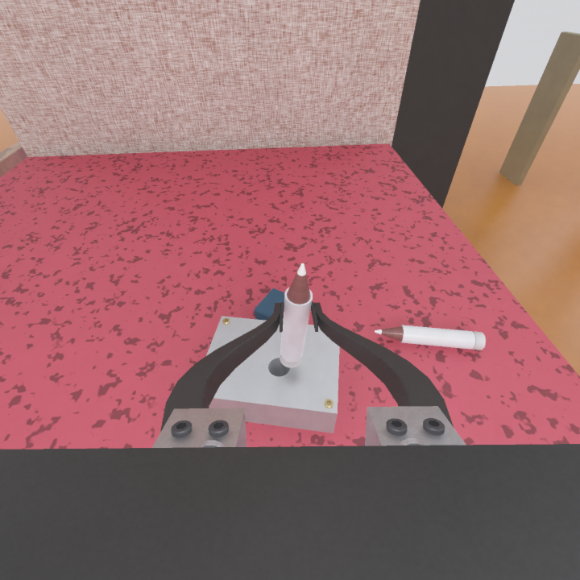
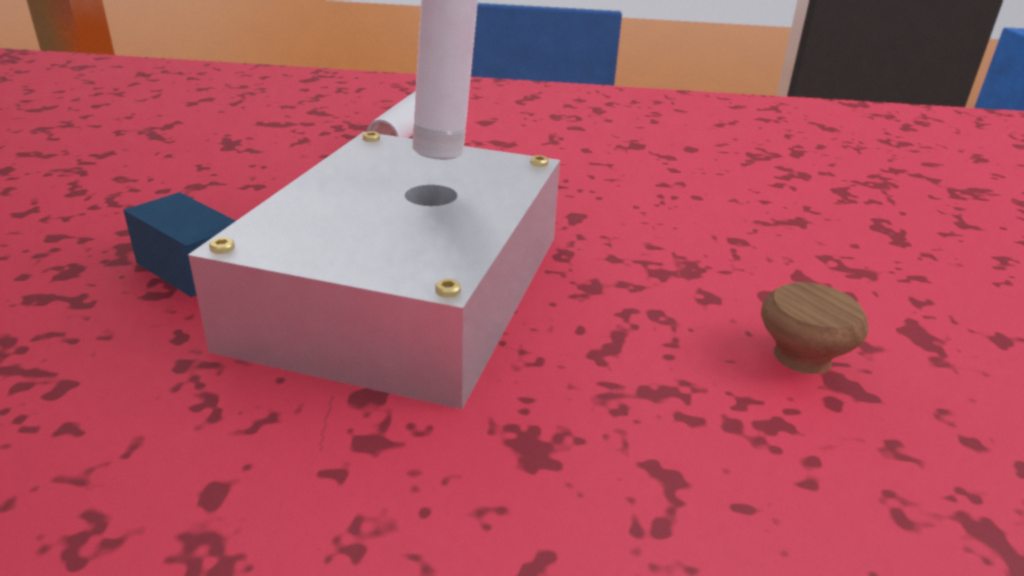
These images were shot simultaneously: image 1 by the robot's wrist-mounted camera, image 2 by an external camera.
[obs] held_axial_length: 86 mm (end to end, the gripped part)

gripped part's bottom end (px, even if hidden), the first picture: [290, 358]
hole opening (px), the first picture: [279, 366]
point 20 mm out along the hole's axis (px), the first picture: [278, 349]
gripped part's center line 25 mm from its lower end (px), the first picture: [293, 337]
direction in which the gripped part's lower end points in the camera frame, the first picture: [-0.06, 0.68, 0.73]
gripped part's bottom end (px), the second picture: [437, 152]
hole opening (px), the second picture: [431, 195]
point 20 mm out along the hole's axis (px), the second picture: [430, 127]
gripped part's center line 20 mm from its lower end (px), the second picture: [443, 82]
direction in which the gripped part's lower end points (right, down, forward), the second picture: [-0.12, 0.88, 0.45]
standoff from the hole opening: 9.8 mm
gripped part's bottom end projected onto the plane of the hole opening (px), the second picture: [437, 184]
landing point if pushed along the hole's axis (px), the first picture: [290, 367]

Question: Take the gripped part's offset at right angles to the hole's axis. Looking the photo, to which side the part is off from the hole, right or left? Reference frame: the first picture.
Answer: Right

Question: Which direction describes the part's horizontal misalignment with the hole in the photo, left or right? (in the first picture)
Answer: Right

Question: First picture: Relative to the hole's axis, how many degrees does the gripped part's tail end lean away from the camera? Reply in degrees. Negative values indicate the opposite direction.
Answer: -4

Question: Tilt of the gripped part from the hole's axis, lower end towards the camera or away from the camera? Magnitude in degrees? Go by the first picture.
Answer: 4° away

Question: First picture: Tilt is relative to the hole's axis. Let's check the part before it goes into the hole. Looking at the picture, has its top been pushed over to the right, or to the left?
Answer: Right

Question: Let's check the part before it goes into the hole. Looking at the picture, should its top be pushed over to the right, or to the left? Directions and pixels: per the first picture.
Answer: Left

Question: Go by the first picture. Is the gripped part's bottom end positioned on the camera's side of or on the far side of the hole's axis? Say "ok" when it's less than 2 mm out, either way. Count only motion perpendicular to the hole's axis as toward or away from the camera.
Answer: ok

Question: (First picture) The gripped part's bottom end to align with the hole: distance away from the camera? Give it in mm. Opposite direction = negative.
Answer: 0.5

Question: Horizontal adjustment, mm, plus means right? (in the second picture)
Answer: -2.0 mm

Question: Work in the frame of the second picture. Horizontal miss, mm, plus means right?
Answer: 2.0 mm
